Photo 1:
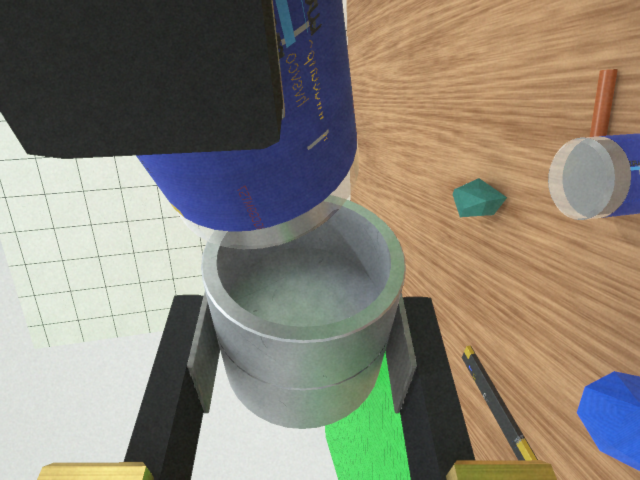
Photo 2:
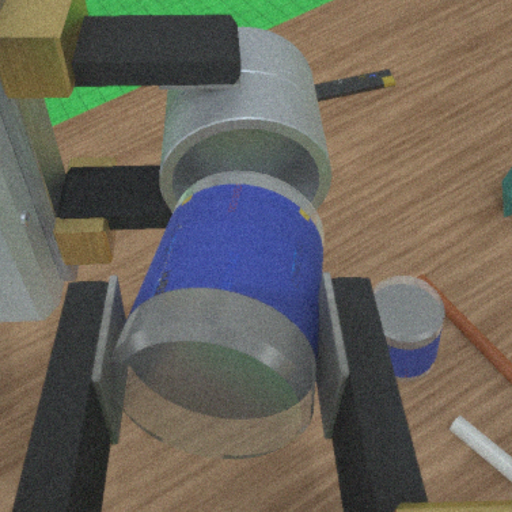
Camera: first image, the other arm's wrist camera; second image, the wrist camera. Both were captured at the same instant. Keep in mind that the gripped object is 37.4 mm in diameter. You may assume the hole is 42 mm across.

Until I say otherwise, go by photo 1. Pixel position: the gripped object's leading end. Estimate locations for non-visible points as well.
x=267, y=176
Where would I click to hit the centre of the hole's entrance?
x=304, y=253
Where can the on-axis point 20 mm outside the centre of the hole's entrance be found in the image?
x=305, y=187
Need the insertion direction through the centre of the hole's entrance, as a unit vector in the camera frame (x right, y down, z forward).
[-0.03, 0.71, 0.70]
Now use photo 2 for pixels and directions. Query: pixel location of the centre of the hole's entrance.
x=245, y=185
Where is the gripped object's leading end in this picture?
x=248, y=230
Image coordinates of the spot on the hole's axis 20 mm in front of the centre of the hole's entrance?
x=248, y=240
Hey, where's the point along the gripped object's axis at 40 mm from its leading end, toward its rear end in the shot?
x=217, y=360
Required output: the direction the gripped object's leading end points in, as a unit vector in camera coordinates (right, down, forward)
[0.16, -0.56, 0.81]
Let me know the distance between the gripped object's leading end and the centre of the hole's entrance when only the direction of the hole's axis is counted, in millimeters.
22.9 mm
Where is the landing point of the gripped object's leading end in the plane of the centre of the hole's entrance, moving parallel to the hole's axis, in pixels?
x=244, y=166
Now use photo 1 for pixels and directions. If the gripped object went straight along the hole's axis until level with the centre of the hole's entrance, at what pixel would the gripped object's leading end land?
x=272, y=254
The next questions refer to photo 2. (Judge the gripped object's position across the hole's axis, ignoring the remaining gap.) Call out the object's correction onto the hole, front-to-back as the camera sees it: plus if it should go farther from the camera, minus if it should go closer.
+7.6 mm
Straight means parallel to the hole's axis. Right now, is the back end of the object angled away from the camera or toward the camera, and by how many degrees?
Toward the camera, 12 degrees
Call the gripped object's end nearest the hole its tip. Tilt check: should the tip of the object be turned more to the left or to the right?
left
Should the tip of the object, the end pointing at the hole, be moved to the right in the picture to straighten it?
No
